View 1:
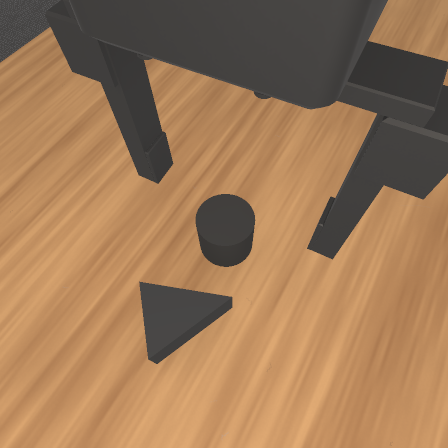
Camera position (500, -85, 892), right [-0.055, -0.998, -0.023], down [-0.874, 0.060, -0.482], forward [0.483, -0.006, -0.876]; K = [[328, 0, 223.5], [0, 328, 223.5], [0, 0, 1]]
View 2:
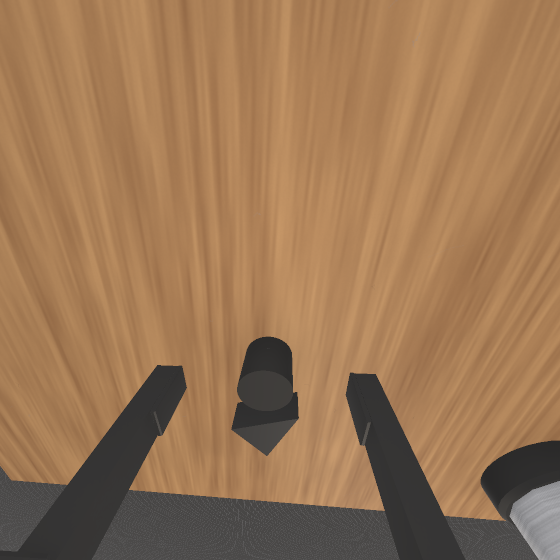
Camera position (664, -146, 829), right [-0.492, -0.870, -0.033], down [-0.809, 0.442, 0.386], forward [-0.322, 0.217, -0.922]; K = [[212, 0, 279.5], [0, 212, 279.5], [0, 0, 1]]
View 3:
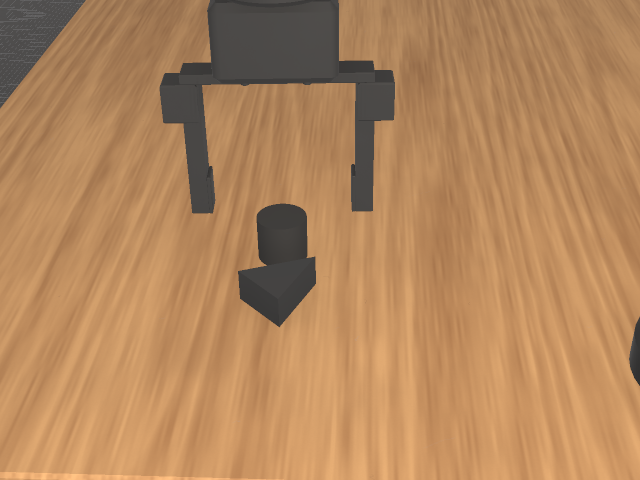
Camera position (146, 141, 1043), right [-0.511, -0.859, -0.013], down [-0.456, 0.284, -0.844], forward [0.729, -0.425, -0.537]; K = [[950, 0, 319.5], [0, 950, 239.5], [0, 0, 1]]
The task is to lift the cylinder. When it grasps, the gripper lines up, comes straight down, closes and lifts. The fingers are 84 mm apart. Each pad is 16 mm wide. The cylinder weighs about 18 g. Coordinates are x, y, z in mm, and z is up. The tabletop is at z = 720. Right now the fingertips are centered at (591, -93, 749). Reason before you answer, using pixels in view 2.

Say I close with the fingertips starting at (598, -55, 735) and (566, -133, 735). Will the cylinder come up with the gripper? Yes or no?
Open fingertips: (208, 374) and (350, 364)
Their height above the table: 15 mm
Way in: clear.
The fingers overlap it by 13 mm from their tips.
Width at the pads: 30 mm
Once gripped, the pads press on it head-on.
Weight: about 18 g
Center of mass: (267, 371), 2 mm horizontally from the middle of where it's gripped
The pads can hold that.
Answer: Yes
